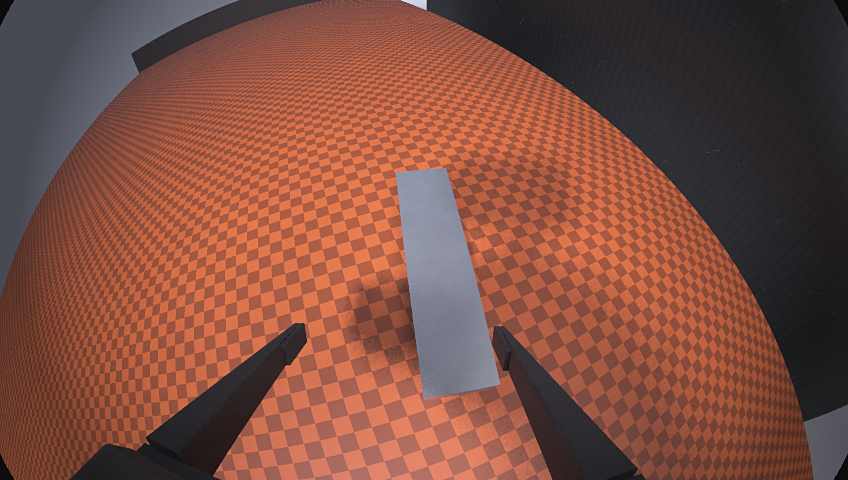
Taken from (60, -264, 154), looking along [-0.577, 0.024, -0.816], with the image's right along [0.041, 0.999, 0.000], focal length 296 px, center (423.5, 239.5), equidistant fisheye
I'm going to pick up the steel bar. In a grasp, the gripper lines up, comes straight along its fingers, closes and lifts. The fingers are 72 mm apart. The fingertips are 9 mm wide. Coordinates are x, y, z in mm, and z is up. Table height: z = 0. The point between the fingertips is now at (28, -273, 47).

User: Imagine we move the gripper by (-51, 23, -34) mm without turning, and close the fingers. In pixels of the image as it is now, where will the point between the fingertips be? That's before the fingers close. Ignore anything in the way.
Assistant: (443, 263)

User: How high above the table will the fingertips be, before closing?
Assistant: 13 mm

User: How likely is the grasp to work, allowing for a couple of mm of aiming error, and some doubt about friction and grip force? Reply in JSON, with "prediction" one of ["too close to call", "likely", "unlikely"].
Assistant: {"prediction": "likely"}
